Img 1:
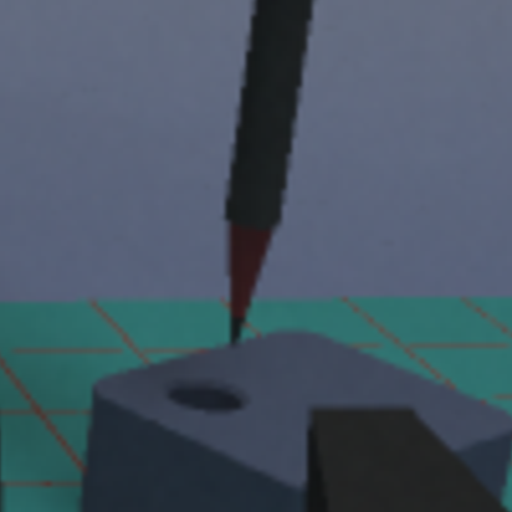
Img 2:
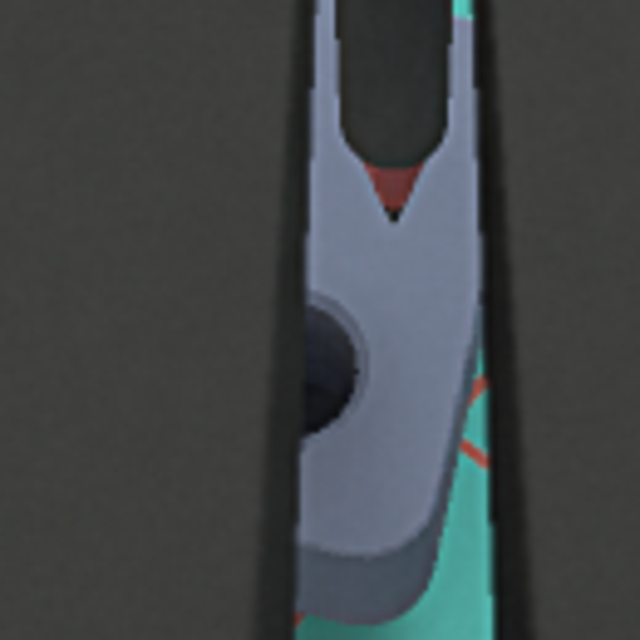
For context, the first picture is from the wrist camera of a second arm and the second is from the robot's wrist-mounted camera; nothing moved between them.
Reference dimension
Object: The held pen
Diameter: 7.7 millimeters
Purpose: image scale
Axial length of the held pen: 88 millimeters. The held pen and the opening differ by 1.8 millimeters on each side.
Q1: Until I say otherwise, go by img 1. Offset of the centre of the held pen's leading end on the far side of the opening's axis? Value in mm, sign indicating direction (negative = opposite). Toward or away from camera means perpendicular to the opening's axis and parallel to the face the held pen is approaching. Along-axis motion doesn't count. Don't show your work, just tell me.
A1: -10.9
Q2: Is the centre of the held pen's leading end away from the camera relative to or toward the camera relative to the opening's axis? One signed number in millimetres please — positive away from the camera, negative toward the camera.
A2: -10.9
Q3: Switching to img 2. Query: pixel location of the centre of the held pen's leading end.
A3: [393, 218]
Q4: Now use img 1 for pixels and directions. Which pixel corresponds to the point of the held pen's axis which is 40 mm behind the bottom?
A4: [274, 62]
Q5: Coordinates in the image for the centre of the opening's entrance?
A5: [205, 394]
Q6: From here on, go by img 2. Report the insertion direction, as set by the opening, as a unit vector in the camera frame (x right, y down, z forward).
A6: [0.00, 0.56, 0.83]
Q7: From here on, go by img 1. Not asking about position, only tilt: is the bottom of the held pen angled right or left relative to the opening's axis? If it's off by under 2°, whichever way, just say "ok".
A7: ok
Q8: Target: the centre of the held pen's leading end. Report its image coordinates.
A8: [233, 345]
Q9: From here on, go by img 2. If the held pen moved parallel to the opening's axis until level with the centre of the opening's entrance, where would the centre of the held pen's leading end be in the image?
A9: [393, 275]
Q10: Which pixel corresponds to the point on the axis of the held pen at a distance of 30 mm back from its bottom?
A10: [393, 46]
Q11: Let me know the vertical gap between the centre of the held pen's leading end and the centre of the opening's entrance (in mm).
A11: 12.2 mm
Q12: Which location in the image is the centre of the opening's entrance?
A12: [287, 365]
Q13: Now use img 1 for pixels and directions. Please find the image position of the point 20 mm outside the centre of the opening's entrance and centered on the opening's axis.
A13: [223, 265]
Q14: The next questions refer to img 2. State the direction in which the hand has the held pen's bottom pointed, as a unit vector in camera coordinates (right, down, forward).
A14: [0.00, 0.56, 0.83]
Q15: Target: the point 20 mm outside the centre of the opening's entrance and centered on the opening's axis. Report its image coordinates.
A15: [277, 275]
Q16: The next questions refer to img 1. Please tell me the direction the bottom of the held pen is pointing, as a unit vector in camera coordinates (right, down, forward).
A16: [-0.12, 0.90, 0.42]
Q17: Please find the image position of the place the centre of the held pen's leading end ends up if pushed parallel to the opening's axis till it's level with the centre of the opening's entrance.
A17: [222, 424]
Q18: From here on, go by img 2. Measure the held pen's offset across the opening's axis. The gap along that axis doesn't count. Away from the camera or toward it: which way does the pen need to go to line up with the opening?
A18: toward
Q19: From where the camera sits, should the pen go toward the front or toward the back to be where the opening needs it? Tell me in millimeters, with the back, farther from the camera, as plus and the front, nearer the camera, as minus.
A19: -7.0 mm
